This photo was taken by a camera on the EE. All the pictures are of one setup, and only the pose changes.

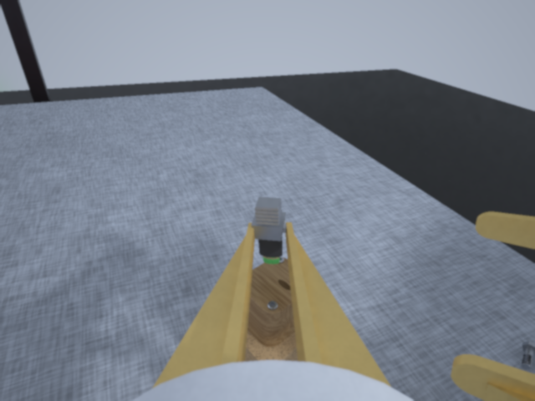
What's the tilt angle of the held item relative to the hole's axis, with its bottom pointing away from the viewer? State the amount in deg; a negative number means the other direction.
+1

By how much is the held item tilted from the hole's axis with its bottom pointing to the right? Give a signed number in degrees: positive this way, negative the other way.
+5

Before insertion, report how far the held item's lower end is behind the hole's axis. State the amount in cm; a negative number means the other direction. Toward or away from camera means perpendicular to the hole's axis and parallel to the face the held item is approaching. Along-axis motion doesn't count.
+0.74
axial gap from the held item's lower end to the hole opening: 1.06 cm

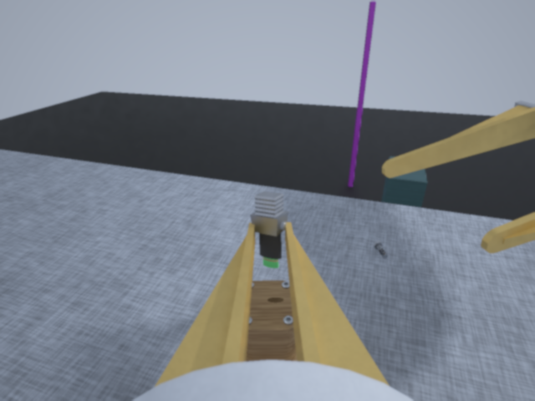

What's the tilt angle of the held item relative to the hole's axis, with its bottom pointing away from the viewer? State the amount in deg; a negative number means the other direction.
-13

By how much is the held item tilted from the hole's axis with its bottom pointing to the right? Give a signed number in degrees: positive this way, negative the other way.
+1

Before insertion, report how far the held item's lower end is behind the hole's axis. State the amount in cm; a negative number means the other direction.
+0.13
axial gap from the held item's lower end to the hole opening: 2.61 cm
